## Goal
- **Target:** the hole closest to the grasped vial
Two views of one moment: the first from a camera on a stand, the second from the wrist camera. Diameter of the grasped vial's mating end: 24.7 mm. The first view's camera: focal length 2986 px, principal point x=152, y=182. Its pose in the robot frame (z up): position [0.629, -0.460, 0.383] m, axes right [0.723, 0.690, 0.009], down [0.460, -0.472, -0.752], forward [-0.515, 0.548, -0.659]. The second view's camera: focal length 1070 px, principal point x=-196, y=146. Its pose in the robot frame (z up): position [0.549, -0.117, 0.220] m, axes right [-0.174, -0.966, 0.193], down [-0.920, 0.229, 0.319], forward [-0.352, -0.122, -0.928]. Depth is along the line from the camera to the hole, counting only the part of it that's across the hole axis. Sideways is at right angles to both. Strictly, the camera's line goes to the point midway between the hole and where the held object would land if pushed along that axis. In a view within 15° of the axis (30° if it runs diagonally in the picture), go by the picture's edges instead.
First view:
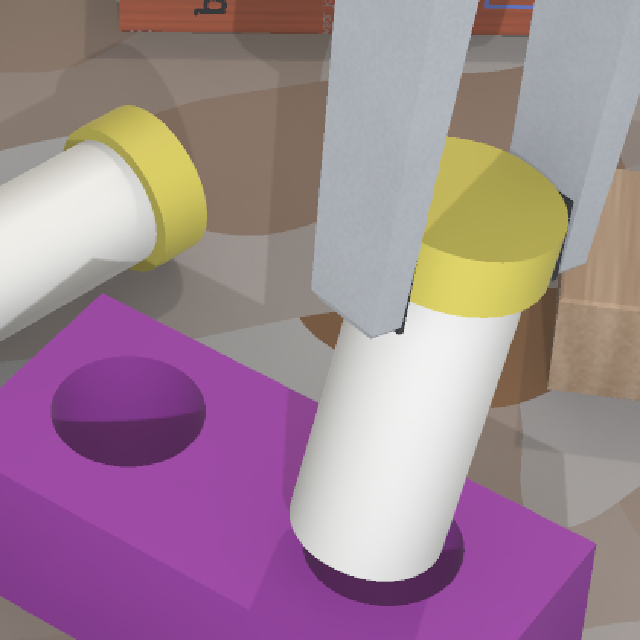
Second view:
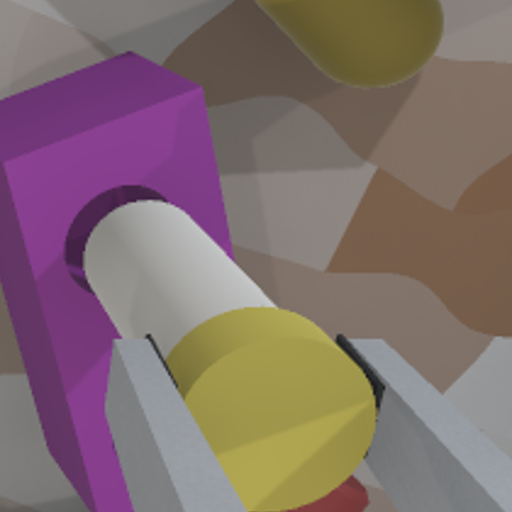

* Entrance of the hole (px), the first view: x=383, y=544
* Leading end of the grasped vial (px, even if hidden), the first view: x=364, y=529
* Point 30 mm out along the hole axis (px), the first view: x=394, y=410
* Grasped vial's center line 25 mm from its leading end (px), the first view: x=402, y=410
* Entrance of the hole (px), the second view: x=121, y=241
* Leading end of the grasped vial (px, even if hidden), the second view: x=142, y=254
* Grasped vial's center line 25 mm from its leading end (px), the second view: x=182, y=307
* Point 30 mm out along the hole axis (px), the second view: x=197, y=307
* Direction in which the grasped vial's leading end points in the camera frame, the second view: [0.00, -0.29, 0.96]
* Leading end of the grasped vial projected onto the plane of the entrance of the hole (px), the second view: x=133, y=247
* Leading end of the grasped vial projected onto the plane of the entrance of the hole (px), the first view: x=363, y=546
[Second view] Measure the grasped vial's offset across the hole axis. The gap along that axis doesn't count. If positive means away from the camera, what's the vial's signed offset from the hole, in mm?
+3.0 mm
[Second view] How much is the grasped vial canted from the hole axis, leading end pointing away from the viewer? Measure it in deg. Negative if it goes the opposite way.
9.7
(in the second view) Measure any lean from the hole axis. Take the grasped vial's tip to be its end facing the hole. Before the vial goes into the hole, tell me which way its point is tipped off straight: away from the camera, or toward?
Away
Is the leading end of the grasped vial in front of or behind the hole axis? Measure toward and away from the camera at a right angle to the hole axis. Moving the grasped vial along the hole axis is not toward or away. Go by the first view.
In front
